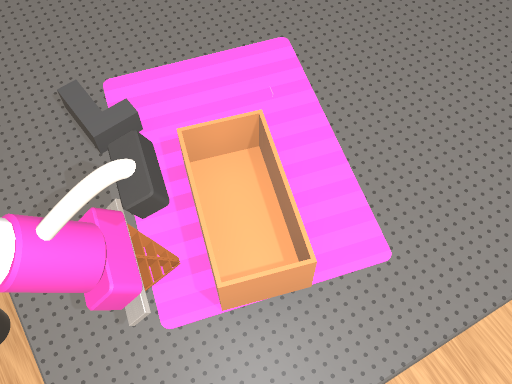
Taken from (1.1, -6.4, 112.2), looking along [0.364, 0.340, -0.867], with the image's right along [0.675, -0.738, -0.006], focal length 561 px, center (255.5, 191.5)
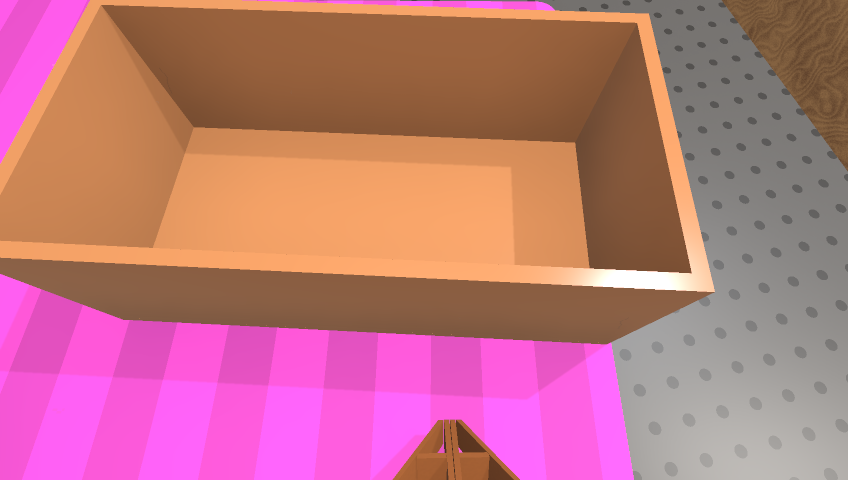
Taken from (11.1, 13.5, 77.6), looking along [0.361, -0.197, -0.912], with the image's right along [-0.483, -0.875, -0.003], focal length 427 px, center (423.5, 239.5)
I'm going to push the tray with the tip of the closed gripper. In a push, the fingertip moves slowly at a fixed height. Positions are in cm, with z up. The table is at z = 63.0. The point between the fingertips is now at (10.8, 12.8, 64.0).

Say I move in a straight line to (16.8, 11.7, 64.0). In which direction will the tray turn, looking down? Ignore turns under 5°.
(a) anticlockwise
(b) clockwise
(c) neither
c

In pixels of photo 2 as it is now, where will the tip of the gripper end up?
(389, 248)

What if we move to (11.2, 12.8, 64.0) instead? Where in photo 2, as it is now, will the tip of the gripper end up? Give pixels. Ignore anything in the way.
(443, 419)
